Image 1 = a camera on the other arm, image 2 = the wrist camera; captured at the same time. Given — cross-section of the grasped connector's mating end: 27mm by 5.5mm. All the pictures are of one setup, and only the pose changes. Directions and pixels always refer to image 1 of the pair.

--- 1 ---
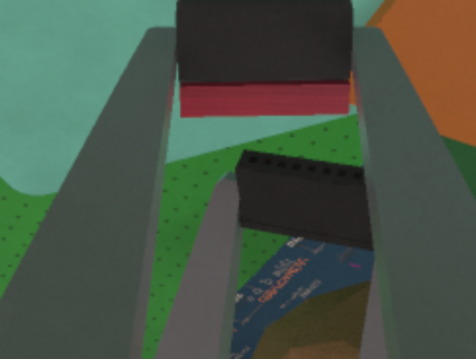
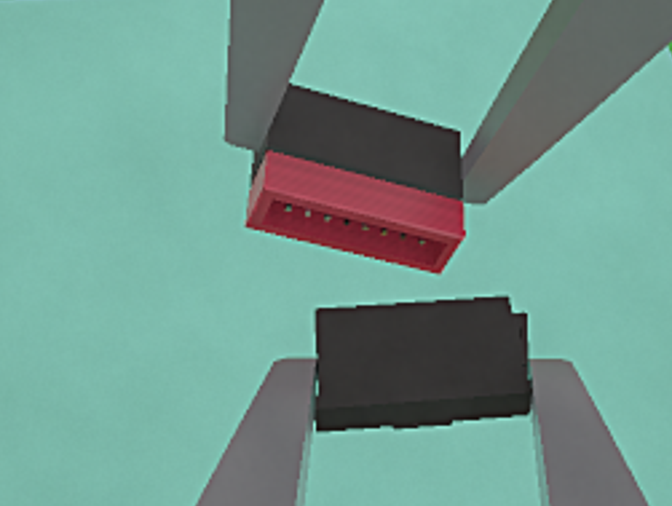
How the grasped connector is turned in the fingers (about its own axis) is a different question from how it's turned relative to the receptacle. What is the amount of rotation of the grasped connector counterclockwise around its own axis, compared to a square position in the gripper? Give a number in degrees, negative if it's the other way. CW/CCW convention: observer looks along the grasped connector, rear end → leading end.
-3

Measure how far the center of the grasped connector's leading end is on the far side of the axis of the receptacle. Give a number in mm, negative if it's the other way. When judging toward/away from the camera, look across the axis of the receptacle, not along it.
-2.3

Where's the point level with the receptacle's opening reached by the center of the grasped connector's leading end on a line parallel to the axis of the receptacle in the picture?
(305, 109)

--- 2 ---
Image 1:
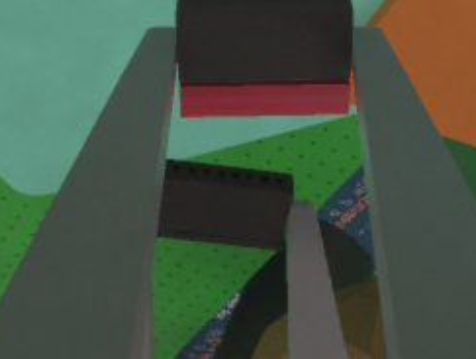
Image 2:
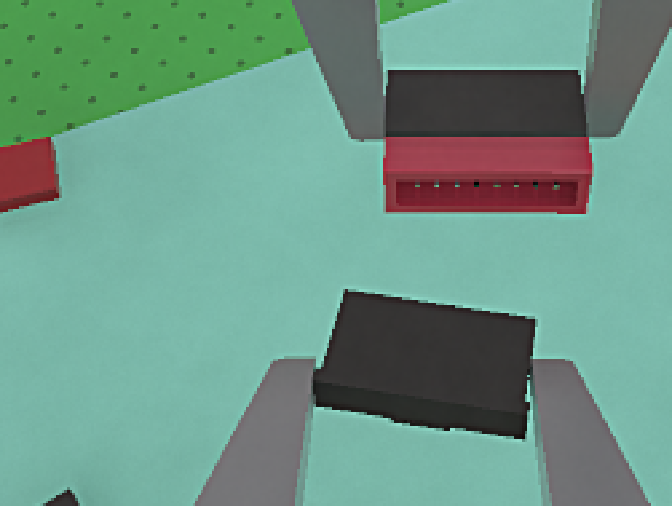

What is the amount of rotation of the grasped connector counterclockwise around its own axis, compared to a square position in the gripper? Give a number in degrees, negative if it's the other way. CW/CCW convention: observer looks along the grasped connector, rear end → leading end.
0

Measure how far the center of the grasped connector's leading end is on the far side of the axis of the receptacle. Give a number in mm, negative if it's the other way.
2.6

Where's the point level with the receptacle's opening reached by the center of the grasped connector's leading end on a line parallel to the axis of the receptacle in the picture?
(226, 92)

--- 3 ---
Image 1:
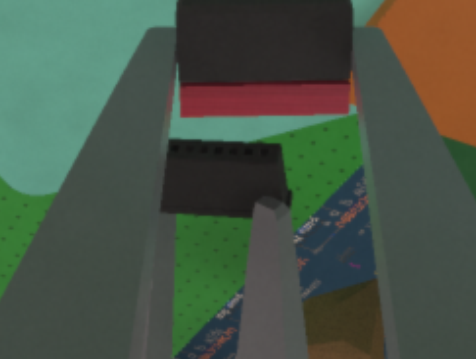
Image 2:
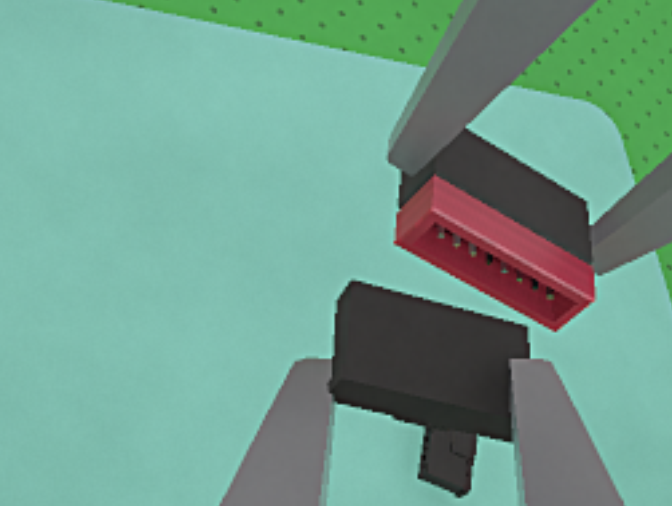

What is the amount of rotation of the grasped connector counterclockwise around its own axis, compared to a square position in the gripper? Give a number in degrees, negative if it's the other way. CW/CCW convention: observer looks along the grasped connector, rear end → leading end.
-24

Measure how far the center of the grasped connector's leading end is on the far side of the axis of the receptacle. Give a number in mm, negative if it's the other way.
1.2

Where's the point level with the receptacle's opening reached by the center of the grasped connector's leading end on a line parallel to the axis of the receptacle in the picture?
(209, 97)

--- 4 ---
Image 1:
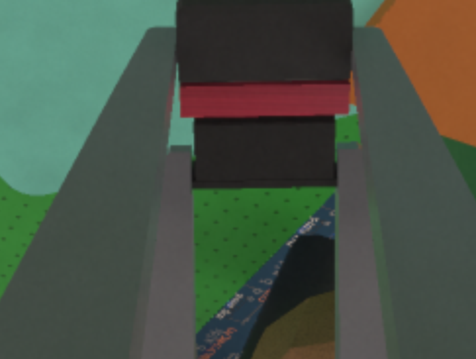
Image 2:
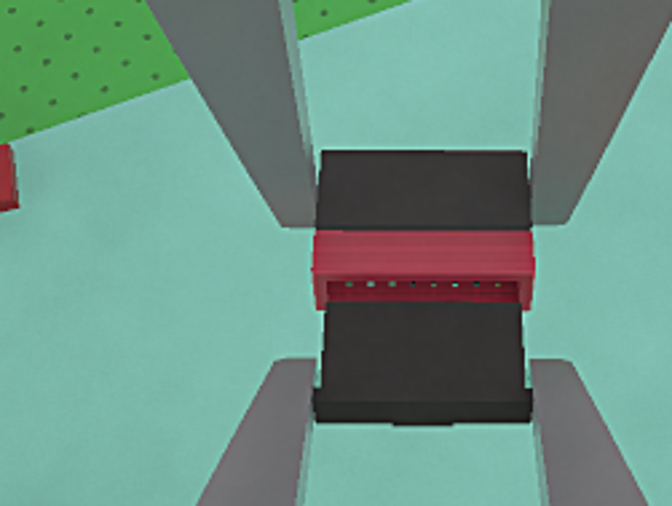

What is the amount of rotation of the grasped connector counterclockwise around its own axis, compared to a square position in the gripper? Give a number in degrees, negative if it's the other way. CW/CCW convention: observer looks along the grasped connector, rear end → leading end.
0

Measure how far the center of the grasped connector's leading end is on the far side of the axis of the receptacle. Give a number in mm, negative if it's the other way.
0.0

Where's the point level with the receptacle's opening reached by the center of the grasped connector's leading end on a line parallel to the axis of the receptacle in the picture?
(264, 100)

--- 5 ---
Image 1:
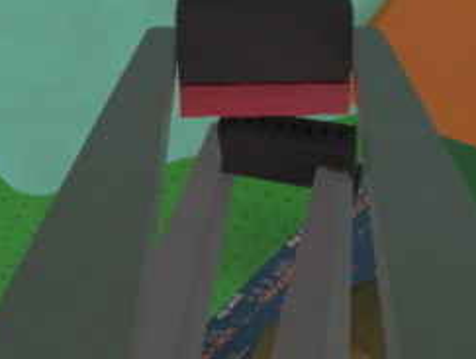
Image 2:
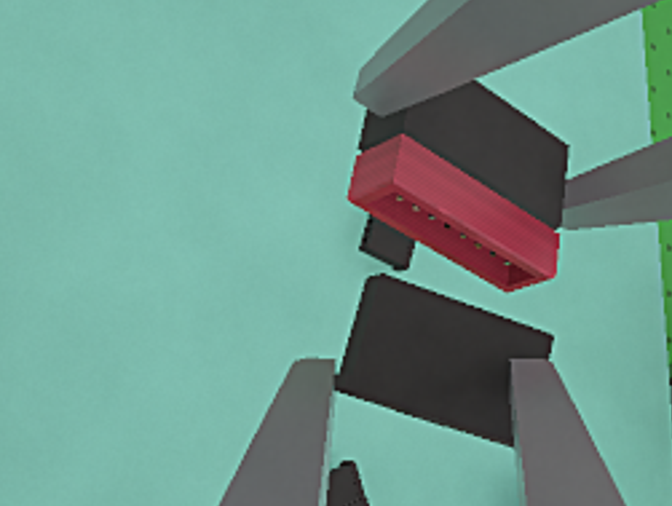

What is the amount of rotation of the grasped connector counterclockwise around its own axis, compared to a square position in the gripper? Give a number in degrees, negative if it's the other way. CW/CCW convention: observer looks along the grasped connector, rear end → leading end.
-25

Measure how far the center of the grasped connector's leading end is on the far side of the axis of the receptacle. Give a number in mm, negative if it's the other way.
1.5

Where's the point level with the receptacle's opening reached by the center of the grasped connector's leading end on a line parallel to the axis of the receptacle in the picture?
(286, 95)
